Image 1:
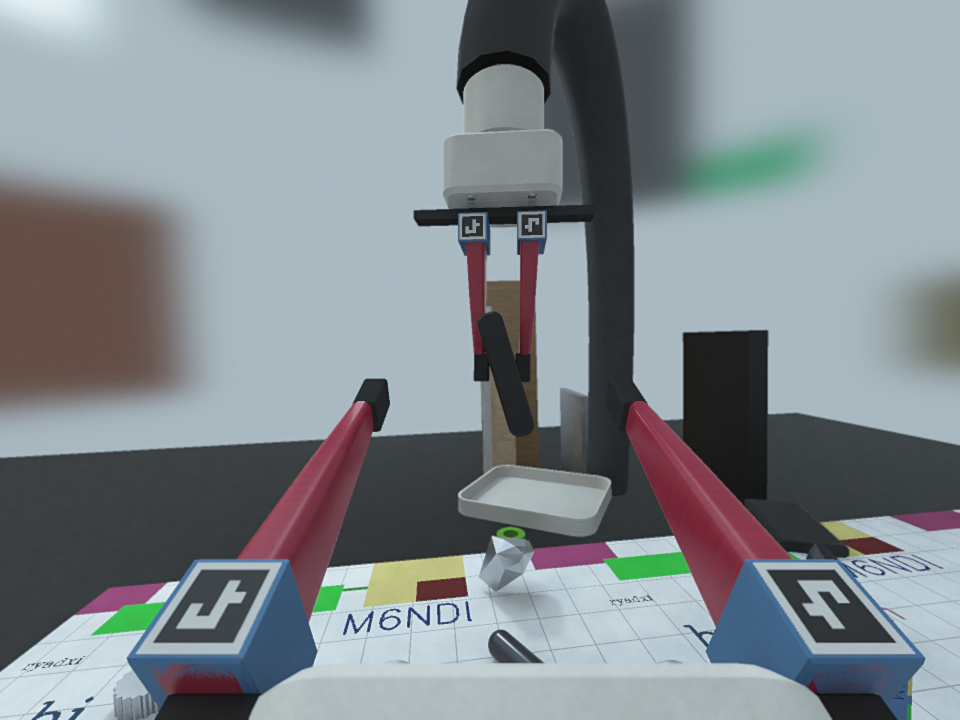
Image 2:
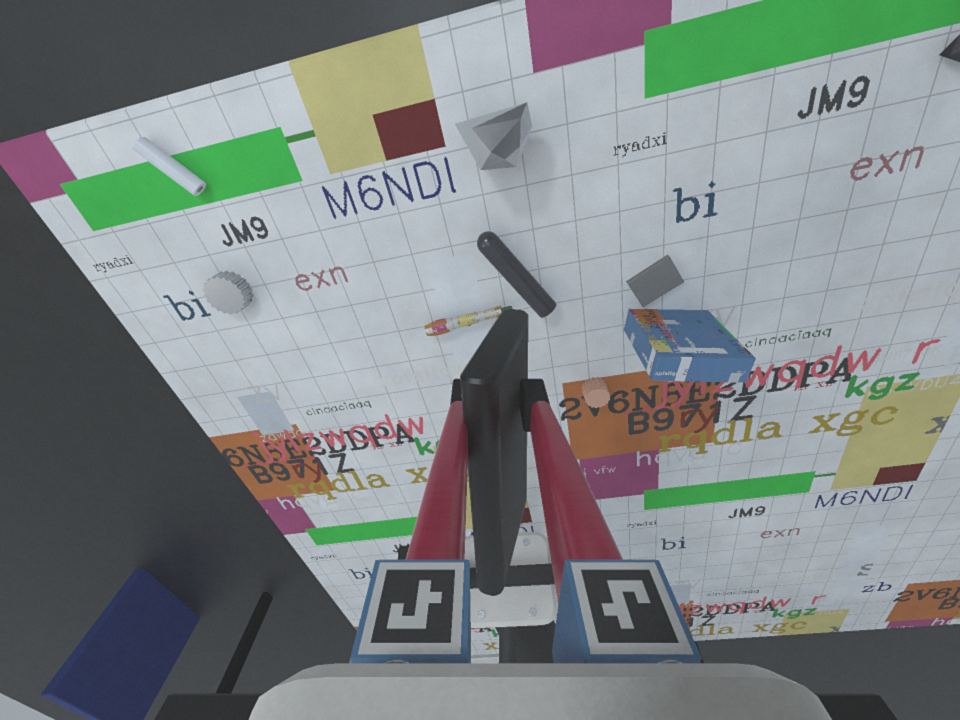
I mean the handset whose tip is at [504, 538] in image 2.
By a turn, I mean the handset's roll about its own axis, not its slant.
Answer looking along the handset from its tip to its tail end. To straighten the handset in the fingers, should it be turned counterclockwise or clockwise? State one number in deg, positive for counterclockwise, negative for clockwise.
-17

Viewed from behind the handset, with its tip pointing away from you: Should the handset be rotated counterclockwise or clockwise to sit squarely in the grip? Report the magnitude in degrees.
counterclockwise, 17°
